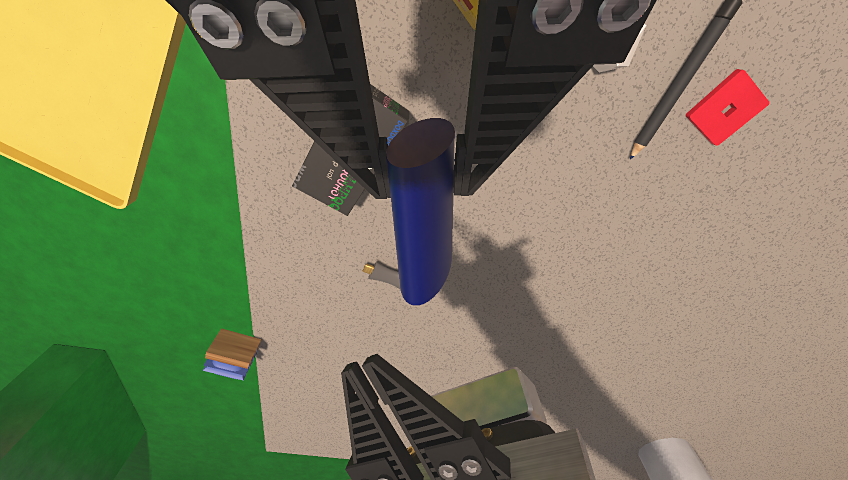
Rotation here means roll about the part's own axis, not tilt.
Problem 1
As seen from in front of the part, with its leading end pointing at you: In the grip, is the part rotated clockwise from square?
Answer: no
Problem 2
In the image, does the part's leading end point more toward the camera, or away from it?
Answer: away
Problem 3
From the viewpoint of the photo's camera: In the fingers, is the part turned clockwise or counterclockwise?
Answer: clockwise
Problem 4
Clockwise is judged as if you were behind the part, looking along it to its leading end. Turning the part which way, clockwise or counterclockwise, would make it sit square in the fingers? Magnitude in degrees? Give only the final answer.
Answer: 14° counterclockwise
